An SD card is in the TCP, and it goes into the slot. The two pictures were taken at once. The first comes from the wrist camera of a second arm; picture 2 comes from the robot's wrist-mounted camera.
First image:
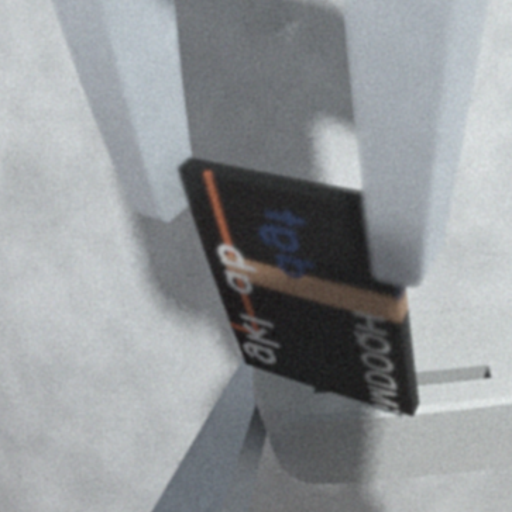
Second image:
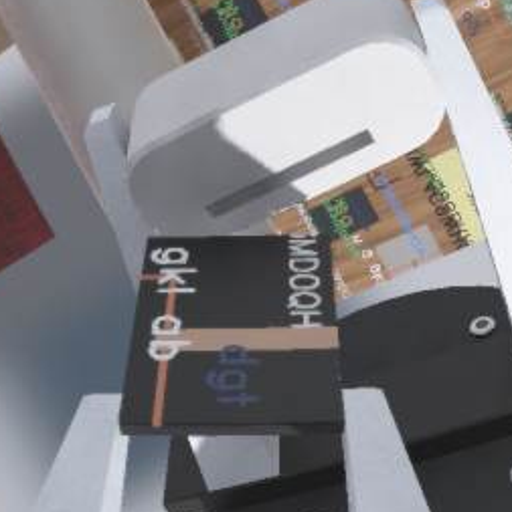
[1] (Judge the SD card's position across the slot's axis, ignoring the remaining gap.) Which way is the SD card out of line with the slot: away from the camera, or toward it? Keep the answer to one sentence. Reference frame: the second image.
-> It is out of line away from the camera.

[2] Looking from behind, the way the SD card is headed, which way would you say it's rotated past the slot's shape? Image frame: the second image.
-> Clockwise.

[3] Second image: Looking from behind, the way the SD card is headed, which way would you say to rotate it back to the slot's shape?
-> Counterclockwise.

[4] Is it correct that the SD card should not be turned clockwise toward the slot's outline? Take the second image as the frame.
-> Yes

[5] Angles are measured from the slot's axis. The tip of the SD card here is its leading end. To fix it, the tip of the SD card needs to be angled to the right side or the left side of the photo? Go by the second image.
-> It needs to be angled to the left side.

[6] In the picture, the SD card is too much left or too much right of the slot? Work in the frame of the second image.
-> Too much left

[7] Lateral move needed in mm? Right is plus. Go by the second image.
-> 7.1 mm

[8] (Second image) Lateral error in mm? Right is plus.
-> -7.1 mm
